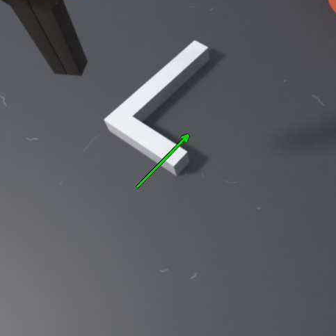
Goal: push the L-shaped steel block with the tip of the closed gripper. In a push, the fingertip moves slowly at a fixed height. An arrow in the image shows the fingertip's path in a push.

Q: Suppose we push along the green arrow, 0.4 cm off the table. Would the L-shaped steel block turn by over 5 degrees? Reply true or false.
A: true
